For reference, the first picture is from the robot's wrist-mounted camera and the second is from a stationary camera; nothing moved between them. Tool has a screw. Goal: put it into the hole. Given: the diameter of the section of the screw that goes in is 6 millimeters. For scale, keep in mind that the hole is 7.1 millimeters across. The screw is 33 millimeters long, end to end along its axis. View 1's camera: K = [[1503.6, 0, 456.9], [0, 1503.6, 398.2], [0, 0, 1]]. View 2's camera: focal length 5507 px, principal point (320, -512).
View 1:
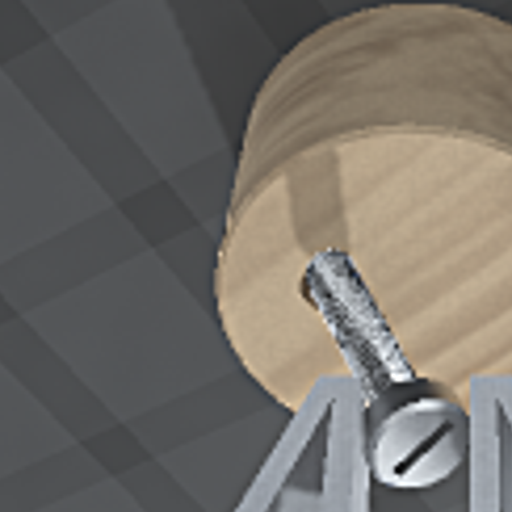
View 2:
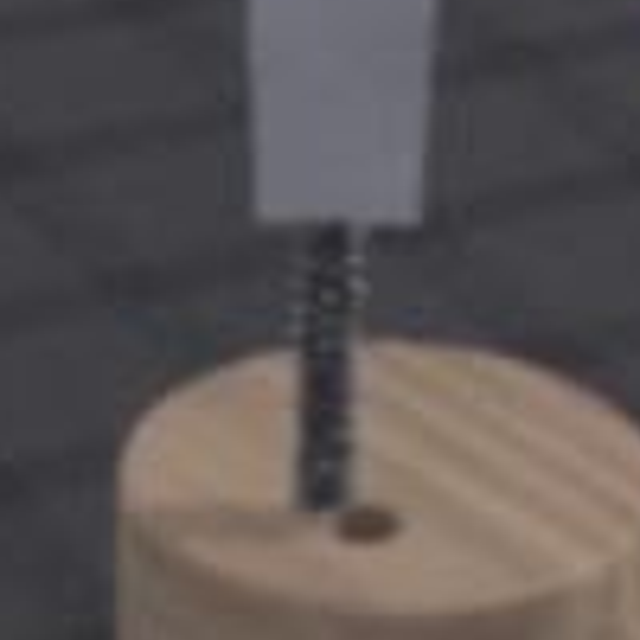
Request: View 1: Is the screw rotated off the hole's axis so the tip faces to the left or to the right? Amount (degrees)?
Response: Left, 20.4°

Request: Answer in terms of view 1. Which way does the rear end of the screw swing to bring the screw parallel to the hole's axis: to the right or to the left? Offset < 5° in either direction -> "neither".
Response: Left

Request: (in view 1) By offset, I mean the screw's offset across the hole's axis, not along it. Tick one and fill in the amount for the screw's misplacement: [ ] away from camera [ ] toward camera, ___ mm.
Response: Toward camera, 4 mm

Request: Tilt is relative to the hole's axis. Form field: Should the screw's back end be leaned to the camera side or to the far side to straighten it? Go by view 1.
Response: The back end should be leaned 3.7° to the far side.

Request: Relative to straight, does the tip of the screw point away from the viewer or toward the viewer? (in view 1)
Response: away
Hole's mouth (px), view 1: (329, 288)
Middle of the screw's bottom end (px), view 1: (328, 269)
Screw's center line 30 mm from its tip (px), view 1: (412, 427)
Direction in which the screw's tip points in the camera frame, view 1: [-0.35, -0.60, 0.72]
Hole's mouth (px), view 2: (363, 524)
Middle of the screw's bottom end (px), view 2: (322, 510)
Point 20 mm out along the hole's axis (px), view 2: (368, 316)
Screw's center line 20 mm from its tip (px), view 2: (327, 277)
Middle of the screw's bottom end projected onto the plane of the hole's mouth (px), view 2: (322, 521)
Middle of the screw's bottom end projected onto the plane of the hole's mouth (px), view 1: (329, 264)
